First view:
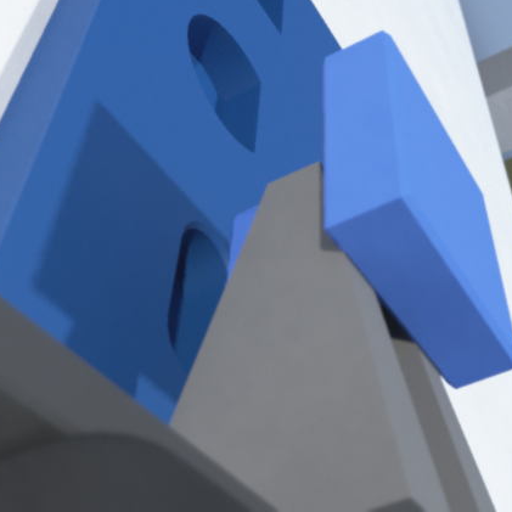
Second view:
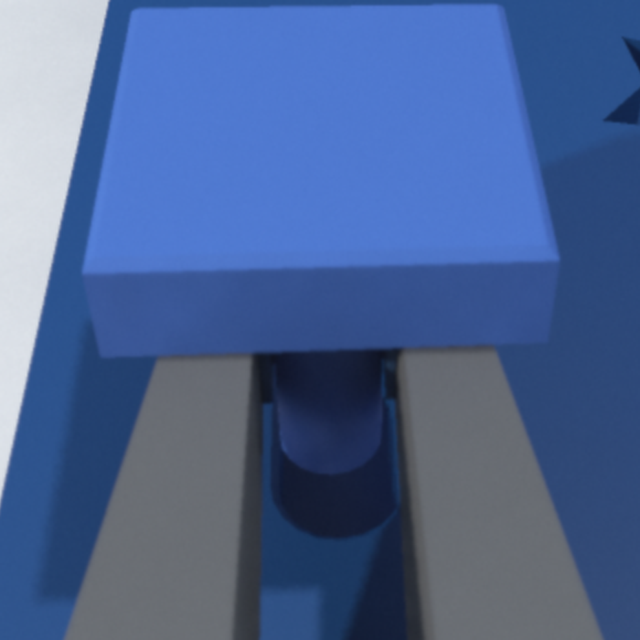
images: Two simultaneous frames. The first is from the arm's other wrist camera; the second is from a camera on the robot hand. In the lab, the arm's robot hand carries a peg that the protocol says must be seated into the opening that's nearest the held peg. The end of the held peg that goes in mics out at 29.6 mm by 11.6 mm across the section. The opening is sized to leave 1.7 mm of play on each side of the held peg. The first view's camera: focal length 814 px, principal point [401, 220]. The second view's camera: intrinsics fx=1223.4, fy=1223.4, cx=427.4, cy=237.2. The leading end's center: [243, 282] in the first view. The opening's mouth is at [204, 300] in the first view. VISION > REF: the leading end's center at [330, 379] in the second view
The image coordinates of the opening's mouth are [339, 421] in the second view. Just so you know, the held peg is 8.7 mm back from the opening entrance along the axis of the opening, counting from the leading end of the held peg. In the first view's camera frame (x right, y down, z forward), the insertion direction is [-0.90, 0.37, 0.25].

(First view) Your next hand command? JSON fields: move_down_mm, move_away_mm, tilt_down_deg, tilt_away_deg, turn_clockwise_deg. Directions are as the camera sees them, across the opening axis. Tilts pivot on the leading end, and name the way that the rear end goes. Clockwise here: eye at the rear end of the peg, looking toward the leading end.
{"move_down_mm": 0.4, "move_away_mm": 1.1, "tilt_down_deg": 0, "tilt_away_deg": 0, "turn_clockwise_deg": 0}
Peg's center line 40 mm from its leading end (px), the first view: [453, 194]
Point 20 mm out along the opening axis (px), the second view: [337, 311]
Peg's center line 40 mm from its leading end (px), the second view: [321, 114]
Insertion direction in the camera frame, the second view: [-0.04, 0.73, 0.68]
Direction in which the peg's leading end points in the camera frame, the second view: [-0.03, 0.73, 0.68]
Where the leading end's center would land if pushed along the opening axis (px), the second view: [331, 425]
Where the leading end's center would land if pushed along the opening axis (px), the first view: [201, 299]
